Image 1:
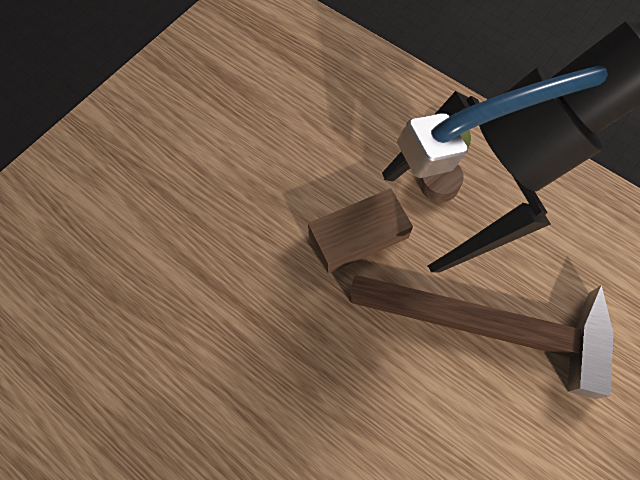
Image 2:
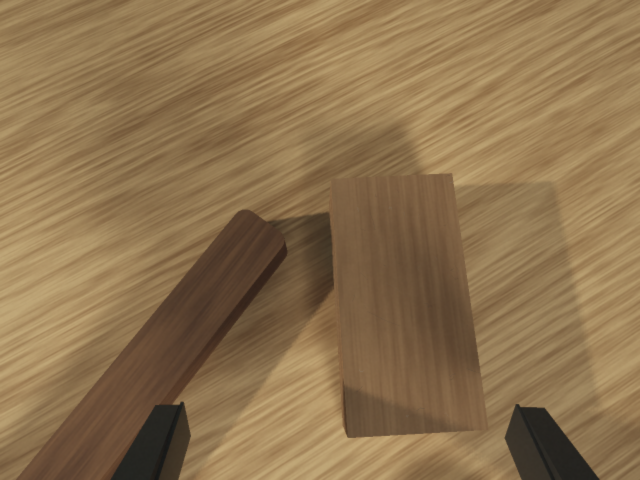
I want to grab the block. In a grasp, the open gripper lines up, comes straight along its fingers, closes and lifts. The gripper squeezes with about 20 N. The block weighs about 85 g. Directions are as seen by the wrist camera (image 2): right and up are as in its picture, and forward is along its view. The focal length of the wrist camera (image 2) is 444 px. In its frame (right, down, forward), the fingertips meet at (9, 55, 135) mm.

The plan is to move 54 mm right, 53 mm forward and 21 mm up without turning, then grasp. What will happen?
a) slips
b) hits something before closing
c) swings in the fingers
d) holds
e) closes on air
b

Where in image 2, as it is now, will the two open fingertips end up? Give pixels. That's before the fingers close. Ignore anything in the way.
(351, 319) and (582, 321)

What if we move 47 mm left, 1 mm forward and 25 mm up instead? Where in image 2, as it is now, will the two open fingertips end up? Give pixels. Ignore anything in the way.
(37, 335) and (355, 338)
